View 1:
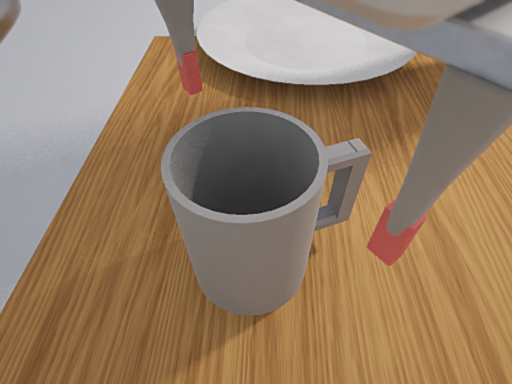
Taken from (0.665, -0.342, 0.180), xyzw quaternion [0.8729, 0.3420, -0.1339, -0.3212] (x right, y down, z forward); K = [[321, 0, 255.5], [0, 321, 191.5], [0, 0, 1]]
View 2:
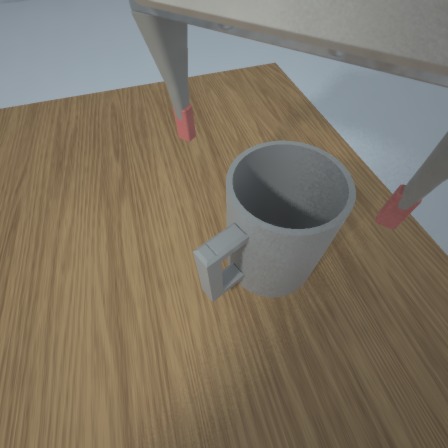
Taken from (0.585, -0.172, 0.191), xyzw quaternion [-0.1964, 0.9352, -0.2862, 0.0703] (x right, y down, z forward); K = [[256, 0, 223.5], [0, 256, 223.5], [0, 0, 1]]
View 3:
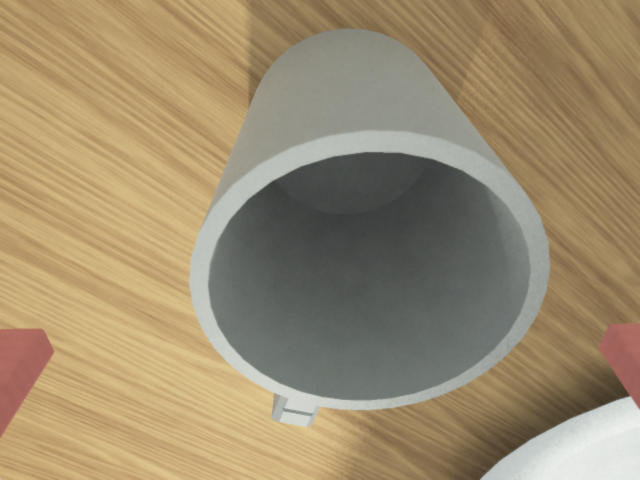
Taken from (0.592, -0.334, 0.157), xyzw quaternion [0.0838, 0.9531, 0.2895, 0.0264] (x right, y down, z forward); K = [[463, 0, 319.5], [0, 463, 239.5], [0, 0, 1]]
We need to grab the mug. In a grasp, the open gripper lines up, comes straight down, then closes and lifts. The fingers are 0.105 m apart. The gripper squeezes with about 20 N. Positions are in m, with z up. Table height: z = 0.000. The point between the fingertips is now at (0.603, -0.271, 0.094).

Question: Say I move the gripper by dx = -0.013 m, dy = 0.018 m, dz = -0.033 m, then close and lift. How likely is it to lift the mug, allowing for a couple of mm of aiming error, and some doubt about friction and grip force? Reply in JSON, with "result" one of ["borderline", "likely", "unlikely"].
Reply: {"result": "borderline"}

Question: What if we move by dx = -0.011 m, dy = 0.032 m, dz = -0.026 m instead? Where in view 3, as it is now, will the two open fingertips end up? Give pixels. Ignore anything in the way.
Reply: (193, 348) and (578, 345)
